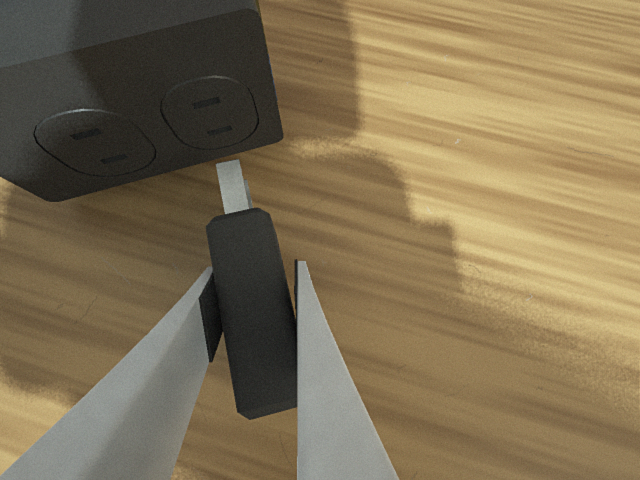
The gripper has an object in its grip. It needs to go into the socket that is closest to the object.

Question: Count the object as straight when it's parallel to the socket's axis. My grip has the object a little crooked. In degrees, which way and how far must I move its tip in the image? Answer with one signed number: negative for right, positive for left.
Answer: 3°
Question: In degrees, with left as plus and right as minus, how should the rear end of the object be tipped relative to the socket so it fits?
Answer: -3°
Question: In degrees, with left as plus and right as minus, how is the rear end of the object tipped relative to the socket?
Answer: +3°
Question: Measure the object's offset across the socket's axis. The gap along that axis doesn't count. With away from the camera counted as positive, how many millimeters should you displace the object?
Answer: -6.6 mm
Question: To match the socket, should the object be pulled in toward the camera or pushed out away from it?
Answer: Pulled in
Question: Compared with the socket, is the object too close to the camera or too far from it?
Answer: Too far
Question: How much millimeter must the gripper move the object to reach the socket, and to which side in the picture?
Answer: 1.4 mm to the left
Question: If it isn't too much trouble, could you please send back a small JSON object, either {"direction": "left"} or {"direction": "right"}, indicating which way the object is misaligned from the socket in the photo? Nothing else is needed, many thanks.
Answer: {"direction": "right"}
